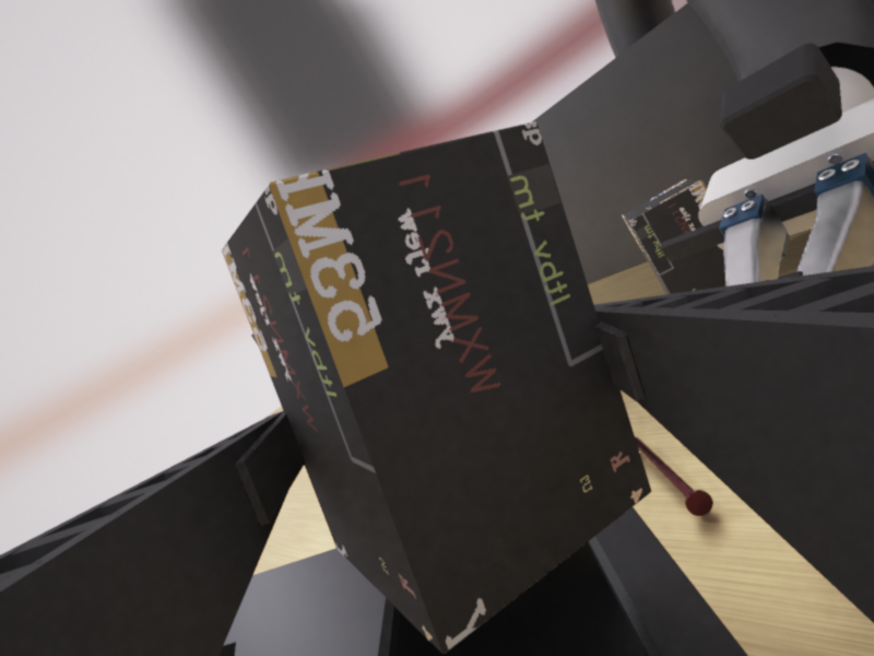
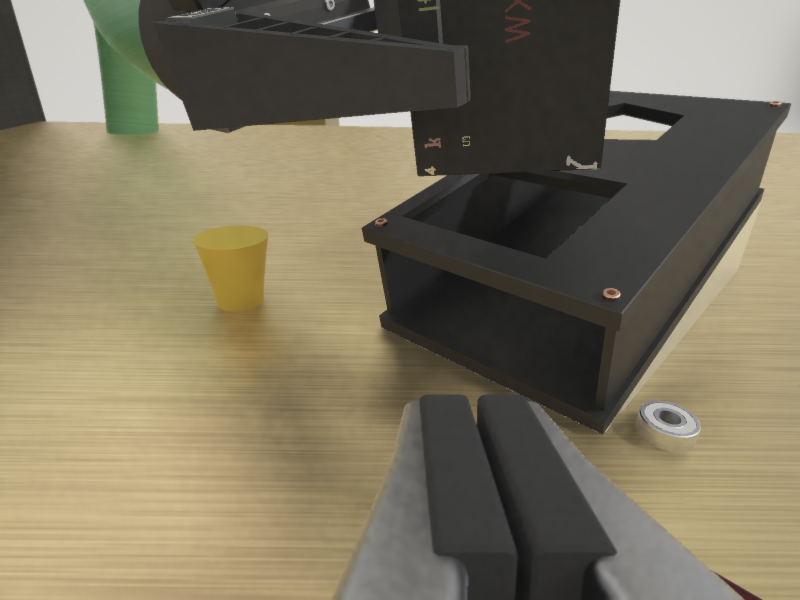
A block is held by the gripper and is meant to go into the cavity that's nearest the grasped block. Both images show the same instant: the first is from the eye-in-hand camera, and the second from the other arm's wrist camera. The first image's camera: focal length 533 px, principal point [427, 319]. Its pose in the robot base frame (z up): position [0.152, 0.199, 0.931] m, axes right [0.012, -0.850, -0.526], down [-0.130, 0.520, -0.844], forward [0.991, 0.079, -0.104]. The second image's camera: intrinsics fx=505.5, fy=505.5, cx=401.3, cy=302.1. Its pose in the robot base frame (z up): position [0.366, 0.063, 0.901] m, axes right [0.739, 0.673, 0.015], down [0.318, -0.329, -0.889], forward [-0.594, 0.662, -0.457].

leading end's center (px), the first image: [480, 524]
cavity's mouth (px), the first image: [497, 619]
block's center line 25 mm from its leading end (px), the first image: [445, 427]
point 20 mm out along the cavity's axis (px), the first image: [470, 545]
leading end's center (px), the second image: [508, 140]
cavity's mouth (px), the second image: [513, 200]
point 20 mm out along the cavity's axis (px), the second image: [513, 148]
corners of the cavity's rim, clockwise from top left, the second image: [408, 215], [492, 161], [620, 184], [543, 254]
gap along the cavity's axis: 24.2 mm
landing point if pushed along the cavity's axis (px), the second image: [508, 204]
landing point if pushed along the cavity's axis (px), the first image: [512, 614]
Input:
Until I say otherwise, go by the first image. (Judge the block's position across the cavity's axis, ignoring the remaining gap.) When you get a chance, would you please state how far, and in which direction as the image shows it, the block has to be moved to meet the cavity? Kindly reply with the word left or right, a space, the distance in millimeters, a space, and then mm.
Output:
left 3.8 mm
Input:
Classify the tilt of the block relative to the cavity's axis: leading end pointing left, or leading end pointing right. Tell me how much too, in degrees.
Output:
0.3 deg left
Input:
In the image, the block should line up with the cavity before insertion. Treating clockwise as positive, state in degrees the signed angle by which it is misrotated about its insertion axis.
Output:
-30.7°
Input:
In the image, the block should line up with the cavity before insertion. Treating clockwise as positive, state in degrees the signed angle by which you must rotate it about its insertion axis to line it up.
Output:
+30.7°
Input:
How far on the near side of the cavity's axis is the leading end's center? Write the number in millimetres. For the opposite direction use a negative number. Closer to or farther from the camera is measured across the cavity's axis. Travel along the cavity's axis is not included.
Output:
0.4
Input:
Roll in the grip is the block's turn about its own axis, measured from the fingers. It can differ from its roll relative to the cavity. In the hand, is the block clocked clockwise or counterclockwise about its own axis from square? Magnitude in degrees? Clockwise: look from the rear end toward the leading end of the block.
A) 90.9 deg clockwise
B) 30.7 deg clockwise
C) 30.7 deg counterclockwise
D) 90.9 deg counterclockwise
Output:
C
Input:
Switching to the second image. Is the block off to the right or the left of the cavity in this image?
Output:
The left
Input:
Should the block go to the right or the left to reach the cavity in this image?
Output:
The right
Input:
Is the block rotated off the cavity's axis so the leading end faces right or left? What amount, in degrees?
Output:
0.4 deg left
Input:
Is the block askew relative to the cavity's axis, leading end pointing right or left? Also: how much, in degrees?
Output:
0.4 deg left
